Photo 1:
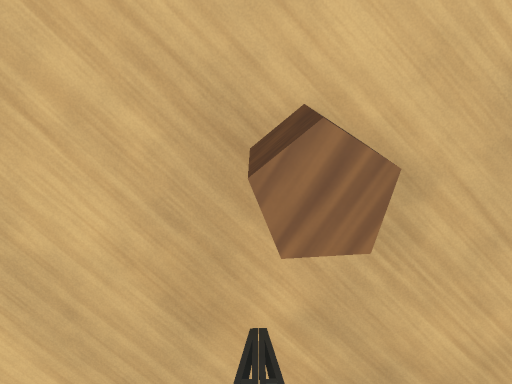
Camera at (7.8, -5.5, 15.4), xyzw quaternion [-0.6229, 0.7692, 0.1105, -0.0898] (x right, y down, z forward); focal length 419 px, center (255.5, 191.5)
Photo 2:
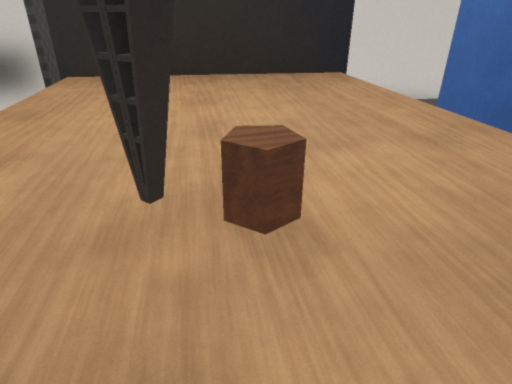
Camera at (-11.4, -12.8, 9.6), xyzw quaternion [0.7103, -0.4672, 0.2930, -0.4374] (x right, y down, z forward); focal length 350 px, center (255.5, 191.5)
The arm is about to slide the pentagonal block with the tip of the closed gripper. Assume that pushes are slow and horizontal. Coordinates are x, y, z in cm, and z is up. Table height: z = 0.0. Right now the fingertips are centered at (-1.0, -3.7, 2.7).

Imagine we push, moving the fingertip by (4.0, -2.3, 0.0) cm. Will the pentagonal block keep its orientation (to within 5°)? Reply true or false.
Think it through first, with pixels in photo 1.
The push goes from (258, 337) to (303, 219).
In photo 1, it goes mostly up.
The center of mass is at (314, 177). Projected to the push's height, it's at (316, 181).
The push's line passes through the center of mass.
Pushing up, through the center of mass, slides it with almost no turn.
Answer: true

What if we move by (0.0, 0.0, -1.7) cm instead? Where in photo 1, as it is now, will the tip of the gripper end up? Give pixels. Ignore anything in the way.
(258, 311)
